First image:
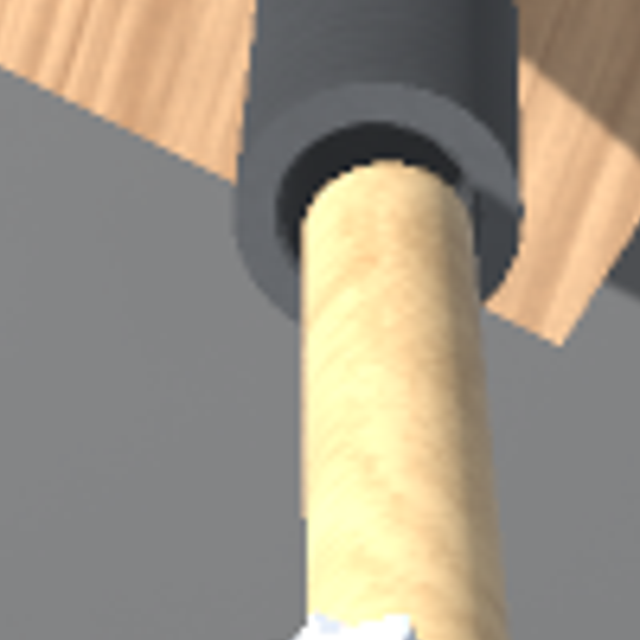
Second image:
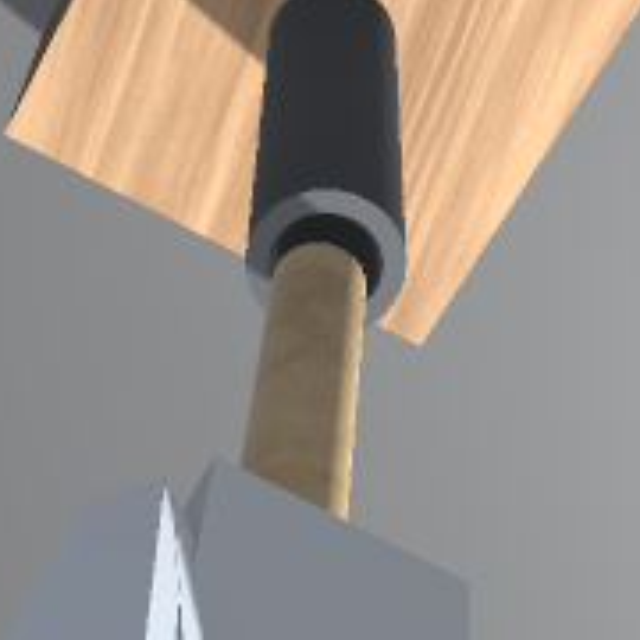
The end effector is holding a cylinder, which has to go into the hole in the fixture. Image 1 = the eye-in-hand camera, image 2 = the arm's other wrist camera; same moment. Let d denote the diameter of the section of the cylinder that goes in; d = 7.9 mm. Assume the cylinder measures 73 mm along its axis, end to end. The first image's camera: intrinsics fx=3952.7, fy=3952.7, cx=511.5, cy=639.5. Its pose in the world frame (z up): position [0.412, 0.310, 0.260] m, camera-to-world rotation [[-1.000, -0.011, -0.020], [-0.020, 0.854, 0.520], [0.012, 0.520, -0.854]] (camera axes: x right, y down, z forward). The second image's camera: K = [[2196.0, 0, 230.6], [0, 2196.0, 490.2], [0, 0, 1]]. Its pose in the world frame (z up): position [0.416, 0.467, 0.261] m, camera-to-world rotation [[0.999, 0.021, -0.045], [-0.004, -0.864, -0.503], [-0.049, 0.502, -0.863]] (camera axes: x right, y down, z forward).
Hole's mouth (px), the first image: [378, 217]
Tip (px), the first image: [388, 241]
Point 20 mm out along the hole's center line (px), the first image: [369, 418]
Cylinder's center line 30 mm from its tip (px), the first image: [405, 577]
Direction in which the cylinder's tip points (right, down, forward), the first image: [-0.05, -0.53, 0.85]
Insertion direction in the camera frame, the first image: [-0.01, -0.52, 0.85]
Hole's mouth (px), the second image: [325, 264]
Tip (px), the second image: [318, 286]
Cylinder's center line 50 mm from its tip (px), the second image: [277, 608]
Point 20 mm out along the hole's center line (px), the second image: [322, 372]
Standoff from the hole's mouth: 3.5 mm
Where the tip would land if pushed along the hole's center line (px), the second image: [319, 269]
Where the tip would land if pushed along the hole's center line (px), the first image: [389, 209]

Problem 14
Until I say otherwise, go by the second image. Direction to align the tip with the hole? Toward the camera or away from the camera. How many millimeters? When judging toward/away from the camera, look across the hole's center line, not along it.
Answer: Toward, 0.4 mm
